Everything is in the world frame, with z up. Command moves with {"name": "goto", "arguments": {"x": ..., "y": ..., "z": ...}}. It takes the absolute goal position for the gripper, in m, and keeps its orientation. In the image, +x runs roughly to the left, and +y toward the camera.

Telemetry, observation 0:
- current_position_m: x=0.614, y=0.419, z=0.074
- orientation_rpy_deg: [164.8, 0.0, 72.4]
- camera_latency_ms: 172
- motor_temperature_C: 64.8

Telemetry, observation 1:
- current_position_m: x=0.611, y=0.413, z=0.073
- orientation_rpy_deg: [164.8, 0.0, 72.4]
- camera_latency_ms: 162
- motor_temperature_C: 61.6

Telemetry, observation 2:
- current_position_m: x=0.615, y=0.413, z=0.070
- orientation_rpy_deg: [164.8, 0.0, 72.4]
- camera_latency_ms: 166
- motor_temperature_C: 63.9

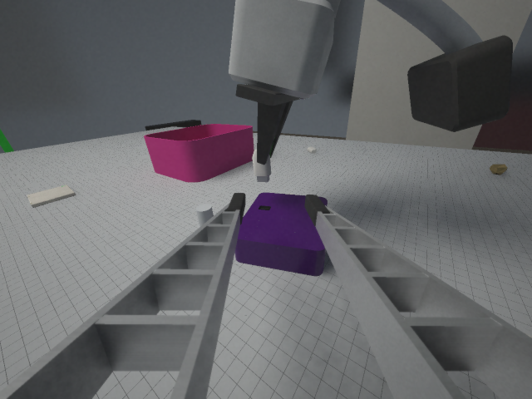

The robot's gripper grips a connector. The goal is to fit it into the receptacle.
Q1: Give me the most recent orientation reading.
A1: [164.8, 0.0, 72.4]

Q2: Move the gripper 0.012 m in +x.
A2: {"name": "goto", "arguments": {"x": 0.627, "y": 0.413, "z": 0.070}}
